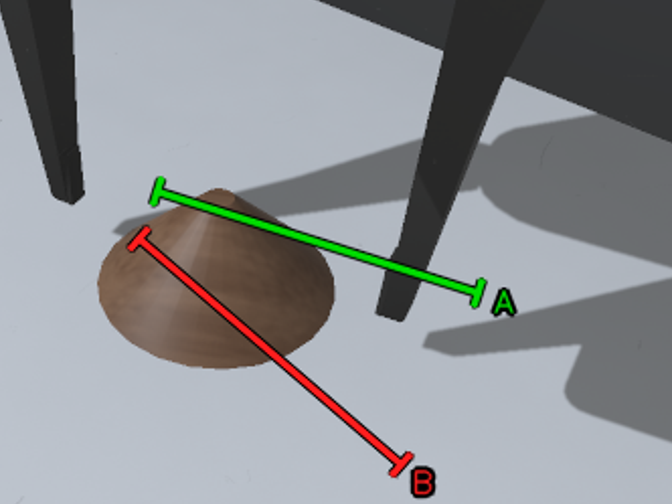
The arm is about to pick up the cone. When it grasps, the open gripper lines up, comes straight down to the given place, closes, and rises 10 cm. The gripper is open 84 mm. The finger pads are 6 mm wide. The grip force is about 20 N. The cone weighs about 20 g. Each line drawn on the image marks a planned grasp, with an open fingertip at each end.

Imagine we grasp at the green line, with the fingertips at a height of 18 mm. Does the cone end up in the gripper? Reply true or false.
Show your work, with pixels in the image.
Open fingertips: [157, 191] and [478, 293]
Way in: clear.
The fingers overlap it by 9 mm from their tips.
They meet a corner or a slope.
That's too steep for friction to hold.
Answer: false
